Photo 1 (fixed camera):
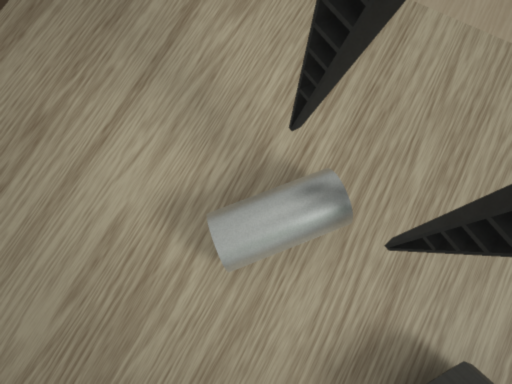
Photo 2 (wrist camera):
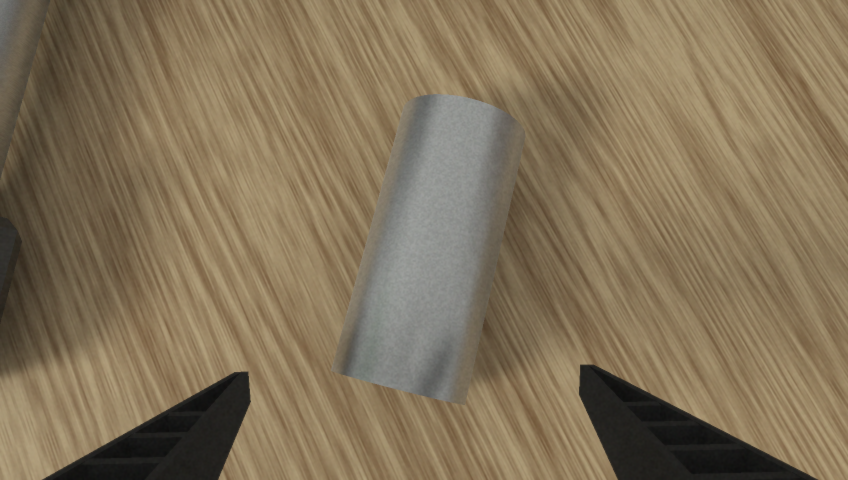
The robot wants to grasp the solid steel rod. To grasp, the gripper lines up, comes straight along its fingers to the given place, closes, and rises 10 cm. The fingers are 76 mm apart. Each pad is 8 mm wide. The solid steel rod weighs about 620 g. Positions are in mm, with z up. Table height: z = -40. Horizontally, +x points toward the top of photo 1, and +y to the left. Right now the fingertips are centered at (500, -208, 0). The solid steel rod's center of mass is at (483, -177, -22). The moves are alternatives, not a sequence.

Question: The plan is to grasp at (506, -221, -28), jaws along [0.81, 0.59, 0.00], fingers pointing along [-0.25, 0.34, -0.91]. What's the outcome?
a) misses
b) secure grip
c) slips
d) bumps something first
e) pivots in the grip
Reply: a

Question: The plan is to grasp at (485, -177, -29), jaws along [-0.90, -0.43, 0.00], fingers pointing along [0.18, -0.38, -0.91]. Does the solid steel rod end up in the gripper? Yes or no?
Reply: Yes

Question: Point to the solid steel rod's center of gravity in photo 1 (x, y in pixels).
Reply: (278, 219)

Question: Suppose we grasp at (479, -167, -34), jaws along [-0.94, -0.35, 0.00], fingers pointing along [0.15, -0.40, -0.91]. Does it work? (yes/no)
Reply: yes

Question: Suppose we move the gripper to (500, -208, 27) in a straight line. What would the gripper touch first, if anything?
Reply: Nothing

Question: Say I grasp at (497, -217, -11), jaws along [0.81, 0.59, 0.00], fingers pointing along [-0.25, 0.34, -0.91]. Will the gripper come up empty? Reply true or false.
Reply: true
